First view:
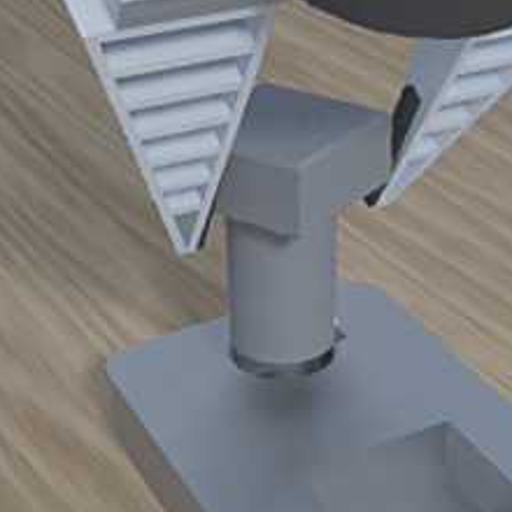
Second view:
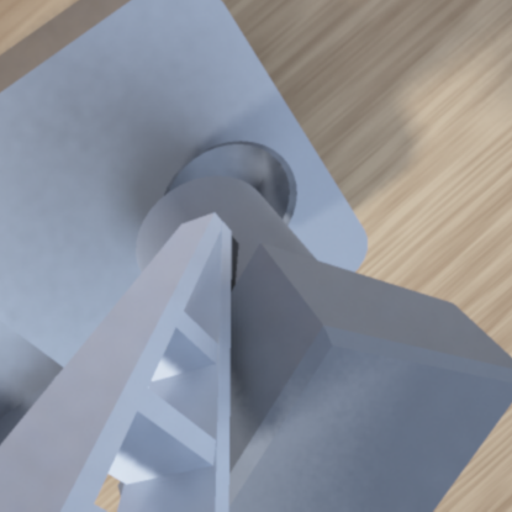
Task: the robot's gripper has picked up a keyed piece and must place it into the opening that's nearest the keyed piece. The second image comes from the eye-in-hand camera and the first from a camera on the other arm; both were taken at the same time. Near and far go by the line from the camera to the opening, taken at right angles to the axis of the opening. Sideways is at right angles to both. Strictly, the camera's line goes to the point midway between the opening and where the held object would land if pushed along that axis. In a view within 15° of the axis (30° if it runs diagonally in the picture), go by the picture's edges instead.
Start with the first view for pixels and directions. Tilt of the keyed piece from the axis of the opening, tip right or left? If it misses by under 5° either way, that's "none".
none
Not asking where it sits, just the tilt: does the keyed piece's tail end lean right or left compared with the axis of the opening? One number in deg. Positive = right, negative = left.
1
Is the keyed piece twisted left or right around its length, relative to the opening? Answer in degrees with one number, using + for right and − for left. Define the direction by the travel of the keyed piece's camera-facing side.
27
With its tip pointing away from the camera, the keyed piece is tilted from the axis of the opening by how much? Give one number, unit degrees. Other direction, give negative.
-3
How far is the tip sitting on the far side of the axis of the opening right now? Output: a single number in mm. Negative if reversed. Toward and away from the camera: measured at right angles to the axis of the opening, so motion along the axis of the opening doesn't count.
-6
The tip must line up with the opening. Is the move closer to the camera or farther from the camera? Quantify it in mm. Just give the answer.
6 mm farther
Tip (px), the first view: (282, 335)
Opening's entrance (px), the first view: (283, 346)
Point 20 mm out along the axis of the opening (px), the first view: (280, 264)
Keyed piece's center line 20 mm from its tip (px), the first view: (281, 247)
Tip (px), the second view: (206, 239)
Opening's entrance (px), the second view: (231, 206)
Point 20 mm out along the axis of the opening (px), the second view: (276, 273)
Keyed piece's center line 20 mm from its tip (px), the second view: (257, 318)
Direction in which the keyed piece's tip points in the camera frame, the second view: [-0.44, -0.44, 0.79]
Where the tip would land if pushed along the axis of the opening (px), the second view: (194, 216)
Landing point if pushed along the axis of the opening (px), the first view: (283, 364)
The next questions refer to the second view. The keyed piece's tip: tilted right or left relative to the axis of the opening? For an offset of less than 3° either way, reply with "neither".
neither
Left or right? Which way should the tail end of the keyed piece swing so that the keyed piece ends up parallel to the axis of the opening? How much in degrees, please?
2° left
